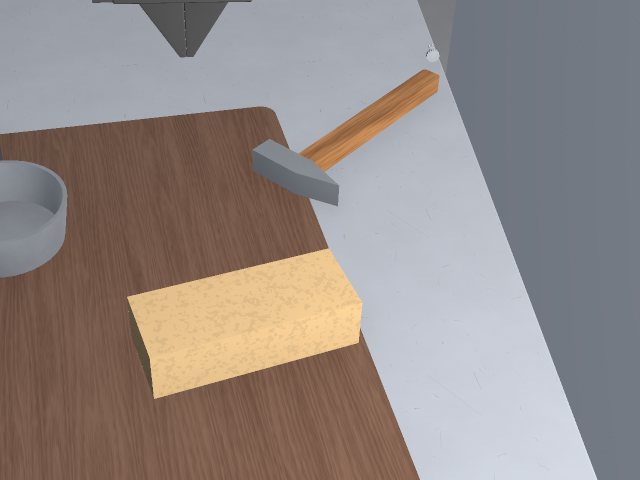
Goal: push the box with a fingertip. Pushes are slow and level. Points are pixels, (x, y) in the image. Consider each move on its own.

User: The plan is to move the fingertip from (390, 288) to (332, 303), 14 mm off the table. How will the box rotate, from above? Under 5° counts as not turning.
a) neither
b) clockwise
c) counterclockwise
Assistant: a

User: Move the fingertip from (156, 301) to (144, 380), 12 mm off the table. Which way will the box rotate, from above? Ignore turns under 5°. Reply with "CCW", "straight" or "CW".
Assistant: CCW

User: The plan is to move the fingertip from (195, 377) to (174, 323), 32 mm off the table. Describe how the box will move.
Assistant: It slides, and turns clockwise by about 25° (seen from above).

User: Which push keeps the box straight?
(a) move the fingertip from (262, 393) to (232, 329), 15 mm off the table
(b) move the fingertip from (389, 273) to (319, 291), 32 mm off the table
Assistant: (b)

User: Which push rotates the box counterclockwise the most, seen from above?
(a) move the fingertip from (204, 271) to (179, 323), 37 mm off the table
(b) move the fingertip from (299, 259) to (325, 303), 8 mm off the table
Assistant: (a)

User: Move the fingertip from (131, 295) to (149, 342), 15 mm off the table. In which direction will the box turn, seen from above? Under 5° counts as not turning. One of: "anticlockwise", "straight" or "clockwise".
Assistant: anticlockwise

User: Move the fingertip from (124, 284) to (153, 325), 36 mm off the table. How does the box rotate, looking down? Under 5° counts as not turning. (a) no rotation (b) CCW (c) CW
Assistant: b
